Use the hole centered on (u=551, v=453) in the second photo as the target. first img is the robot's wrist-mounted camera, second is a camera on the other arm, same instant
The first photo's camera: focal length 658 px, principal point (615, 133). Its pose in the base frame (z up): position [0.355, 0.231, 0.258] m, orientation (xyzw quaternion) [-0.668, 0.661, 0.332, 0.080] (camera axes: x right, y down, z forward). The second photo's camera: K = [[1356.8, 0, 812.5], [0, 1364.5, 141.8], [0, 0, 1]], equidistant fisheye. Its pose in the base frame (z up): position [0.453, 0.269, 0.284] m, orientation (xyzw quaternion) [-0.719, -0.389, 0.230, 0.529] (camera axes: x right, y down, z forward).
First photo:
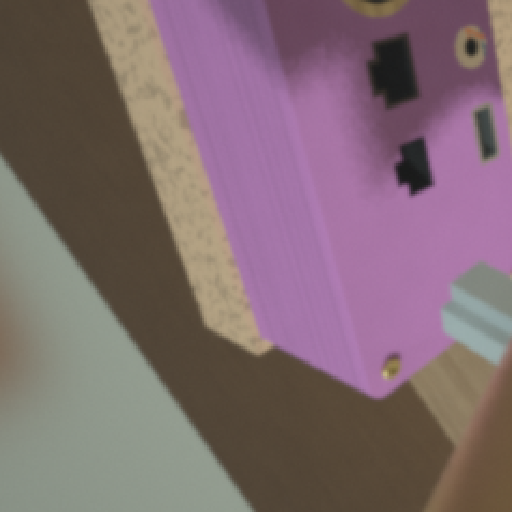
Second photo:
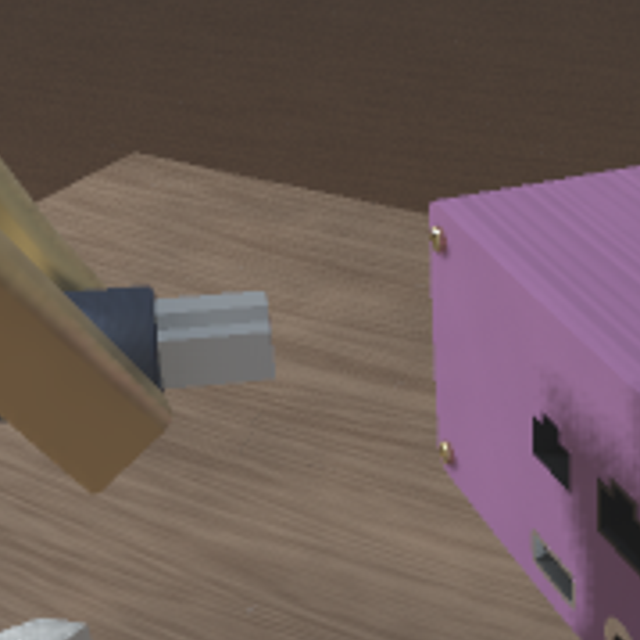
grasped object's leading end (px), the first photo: (467, 299)
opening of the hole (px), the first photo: (417, 166)
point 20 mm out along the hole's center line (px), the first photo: (484, 180)
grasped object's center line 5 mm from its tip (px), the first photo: (490, 312)
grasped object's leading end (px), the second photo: (270, 336)
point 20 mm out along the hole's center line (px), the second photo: (422, 487)
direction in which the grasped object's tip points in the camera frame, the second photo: [0.90, -0.06, 0.43]
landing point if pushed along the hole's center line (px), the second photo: (525, 284)
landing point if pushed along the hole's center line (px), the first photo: (328, 249)
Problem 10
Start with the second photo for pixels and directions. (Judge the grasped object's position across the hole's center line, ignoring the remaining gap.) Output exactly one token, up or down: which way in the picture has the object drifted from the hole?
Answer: up
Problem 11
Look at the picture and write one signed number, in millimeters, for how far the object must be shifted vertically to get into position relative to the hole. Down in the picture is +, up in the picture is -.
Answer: +24 mm
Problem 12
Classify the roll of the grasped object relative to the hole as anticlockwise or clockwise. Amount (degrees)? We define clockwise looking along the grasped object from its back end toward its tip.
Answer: anticlockwise, 3.7°
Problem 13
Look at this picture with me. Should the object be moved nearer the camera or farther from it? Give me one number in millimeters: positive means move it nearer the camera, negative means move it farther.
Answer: -6 mm
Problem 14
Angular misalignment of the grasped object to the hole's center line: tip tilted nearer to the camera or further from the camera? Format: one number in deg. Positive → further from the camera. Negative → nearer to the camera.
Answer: -9.2
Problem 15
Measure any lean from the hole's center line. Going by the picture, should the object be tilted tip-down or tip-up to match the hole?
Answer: tip-up
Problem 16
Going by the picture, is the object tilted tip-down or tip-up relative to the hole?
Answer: tip-down
